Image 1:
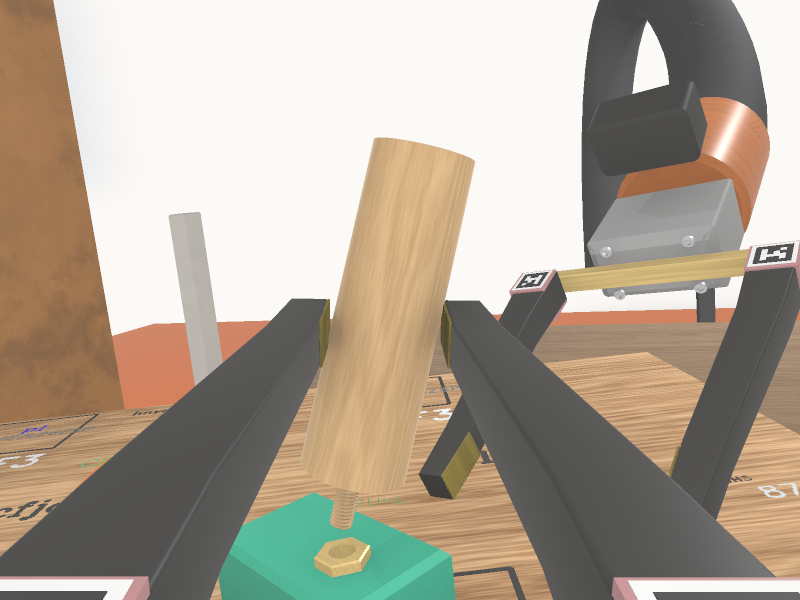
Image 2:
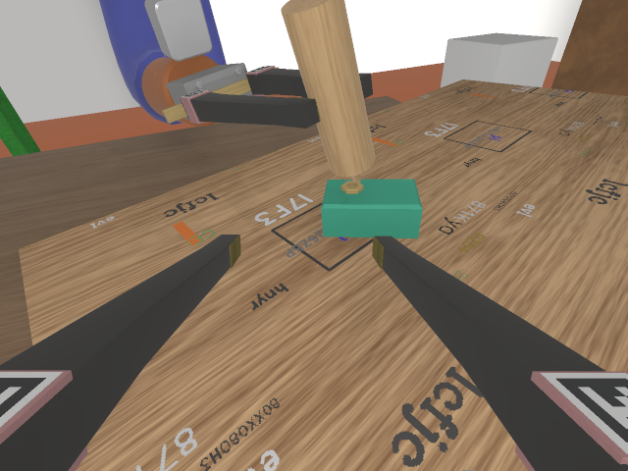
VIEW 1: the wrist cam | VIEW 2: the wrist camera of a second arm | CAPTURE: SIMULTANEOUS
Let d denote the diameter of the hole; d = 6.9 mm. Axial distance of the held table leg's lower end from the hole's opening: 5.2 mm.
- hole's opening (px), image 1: (342, 550)
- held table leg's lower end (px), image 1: (340, 524)
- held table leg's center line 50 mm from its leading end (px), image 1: (382, 336)
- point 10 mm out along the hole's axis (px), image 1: (337, 513)
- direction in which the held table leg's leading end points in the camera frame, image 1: [-0.22, 0.97, 0.11]
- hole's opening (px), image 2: (352, 185)
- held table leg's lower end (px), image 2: (356, 179)
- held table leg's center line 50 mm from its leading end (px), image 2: (338, 106)
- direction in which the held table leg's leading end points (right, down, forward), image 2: [0.29, 0.60, 0.75]
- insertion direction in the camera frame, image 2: [0.07, 0.80, 0.60]
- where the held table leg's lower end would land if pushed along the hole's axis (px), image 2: (356, 187)
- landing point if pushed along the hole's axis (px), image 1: (343, 542)
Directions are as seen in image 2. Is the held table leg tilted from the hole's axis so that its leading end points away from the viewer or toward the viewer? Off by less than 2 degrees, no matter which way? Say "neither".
away
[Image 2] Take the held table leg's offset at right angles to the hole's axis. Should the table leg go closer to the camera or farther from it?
Farther
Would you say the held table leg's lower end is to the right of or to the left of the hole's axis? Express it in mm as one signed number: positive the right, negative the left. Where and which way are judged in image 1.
+0.5
